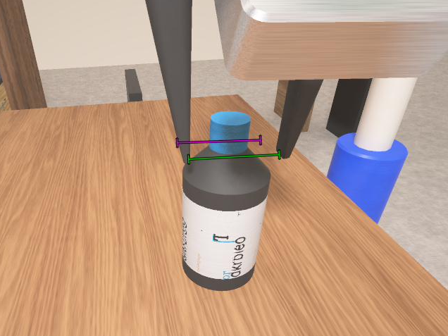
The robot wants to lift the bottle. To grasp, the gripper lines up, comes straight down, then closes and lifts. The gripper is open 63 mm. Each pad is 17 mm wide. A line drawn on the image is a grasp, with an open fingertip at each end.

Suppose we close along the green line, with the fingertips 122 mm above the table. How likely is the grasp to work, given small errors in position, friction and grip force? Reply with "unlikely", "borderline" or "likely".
unlikely
